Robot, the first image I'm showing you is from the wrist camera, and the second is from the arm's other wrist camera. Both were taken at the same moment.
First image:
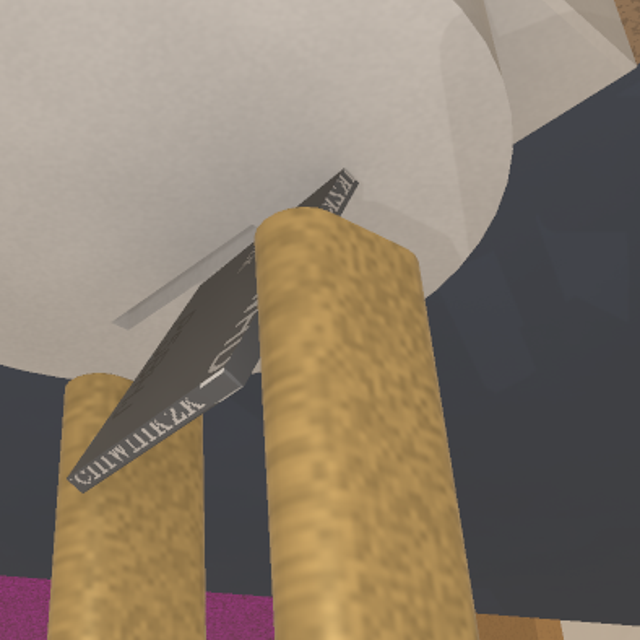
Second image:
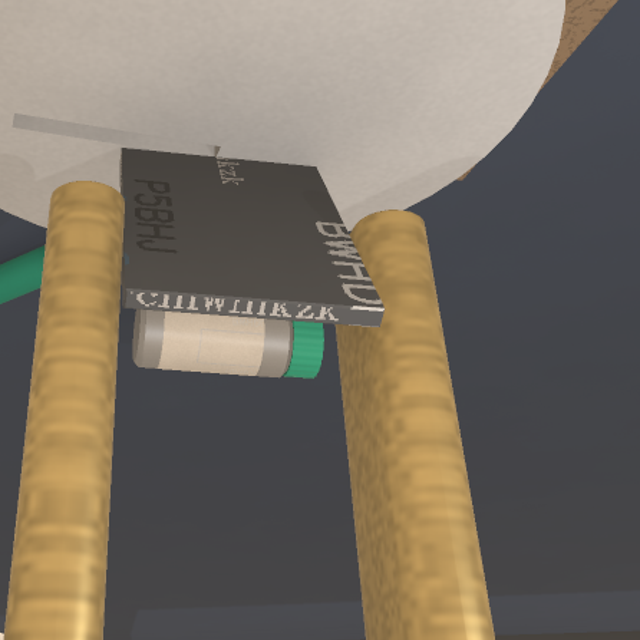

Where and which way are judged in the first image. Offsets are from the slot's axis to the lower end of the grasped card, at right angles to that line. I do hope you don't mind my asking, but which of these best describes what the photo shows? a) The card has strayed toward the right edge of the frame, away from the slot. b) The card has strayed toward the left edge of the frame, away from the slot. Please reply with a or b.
a

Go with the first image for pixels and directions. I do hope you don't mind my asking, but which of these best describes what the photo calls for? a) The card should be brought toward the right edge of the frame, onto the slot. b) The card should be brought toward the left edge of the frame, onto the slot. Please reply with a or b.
b

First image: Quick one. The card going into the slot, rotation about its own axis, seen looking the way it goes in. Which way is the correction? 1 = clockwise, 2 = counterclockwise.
1

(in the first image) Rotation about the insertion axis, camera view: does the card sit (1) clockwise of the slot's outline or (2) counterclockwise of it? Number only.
2

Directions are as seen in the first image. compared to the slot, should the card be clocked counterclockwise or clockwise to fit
clockwise

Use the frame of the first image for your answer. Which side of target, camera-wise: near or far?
Near.

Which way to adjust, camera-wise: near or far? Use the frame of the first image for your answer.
Far.

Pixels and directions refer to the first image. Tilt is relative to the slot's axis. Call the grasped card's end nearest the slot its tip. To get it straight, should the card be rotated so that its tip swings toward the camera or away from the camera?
Toward the camera

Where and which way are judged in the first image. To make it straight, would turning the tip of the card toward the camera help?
Yes

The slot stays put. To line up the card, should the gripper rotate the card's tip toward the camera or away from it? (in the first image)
Rotate the tip 19° toward the camera.

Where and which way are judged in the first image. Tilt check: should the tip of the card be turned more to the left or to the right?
left
